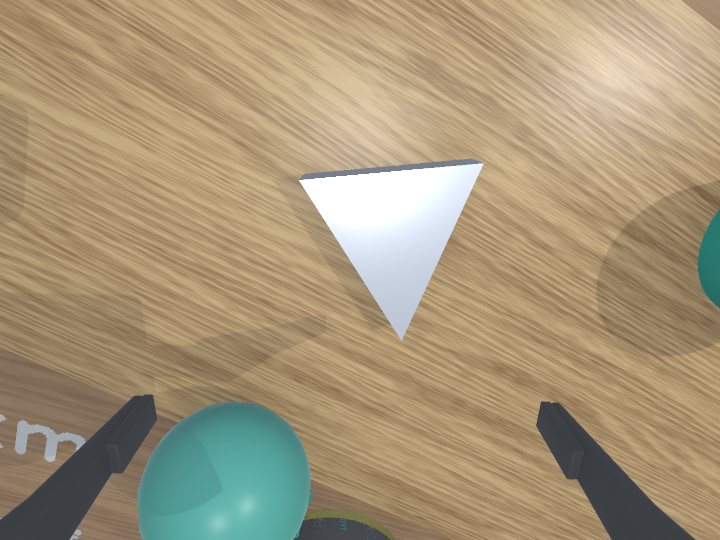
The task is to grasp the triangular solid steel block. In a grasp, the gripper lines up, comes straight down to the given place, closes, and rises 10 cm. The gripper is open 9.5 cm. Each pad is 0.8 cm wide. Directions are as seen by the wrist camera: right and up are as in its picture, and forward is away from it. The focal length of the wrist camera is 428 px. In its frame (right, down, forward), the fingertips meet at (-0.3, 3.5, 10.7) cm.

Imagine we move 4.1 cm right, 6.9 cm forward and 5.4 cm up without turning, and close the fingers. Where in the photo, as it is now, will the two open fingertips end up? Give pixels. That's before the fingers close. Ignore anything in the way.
(336, 221) and (566, 227)

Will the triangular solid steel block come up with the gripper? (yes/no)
no

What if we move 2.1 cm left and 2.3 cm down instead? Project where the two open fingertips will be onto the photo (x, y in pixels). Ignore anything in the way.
(70, 499) and (453, 503)

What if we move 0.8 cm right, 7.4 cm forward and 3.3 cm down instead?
(259, 427) and (484, 431)

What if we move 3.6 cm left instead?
(11, 406) and (395, 412)
